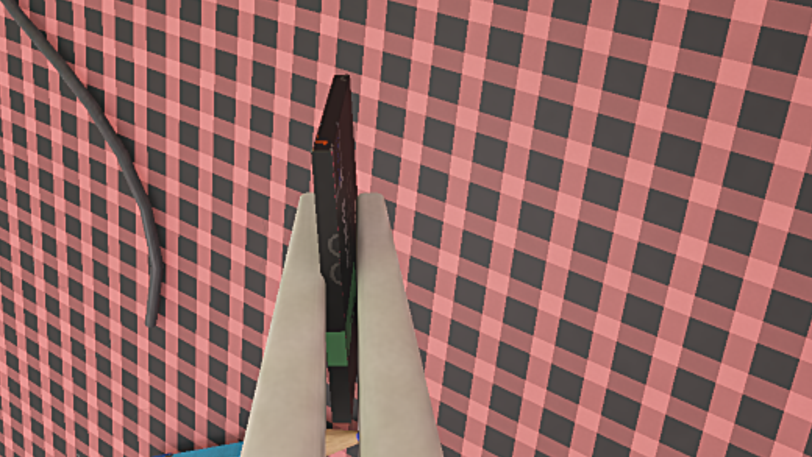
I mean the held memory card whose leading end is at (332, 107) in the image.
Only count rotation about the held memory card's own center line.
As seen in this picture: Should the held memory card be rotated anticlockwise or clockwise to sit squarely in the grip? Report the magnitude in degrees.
anticlockwise, 4.8 deg
